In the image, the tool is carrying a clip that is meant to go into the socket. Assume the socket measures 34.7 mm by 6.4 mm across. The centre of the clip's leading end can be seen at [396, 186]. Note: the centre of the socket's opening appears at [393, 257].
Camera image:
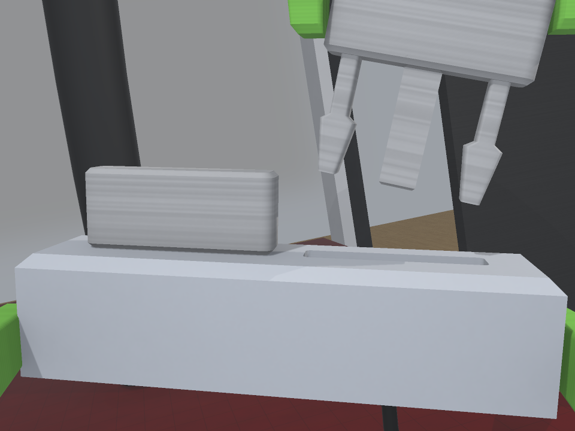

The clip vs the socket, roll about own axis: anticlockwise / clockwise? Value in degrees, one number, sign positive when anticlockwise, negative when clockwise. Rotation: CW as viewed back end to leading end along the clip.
-5

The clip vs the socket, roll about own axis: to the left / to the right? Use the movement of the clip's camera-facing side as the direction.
Left

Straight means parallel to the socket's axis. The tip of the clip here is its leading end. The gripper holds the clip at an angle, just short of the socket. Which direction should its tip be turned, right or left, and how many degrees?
Right, 10 degrees

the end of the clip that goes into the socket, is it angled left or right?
left

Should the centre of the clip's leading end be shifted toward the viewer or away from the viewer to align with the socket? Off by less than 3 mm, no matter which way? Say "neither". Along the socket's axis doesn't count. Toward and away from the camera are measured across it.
neither

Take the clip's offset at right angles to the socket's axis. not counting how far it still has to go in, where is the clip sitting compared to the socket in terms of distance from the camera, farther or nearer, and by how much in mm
farther, 2.2 mm
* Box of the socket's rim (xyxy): [302, 250, 490, 265]
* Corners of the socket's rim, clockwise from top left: [306, 250], [483, 257], [490, 265], [302, 256]
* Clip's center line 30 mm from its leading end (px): [433, 27]
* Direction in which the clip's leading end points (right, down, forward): [-0.19, 0.96, 0.19]
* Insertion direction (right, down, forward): [-0.01, 0.99, 0.15]

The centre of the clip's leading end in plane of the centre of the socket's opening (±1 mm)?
No
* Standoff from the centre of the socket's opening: 13.6 mm
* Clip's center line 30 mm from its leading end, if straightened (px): [404, 25]
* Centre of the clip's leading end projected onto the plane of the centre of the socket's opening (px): [393, 255]
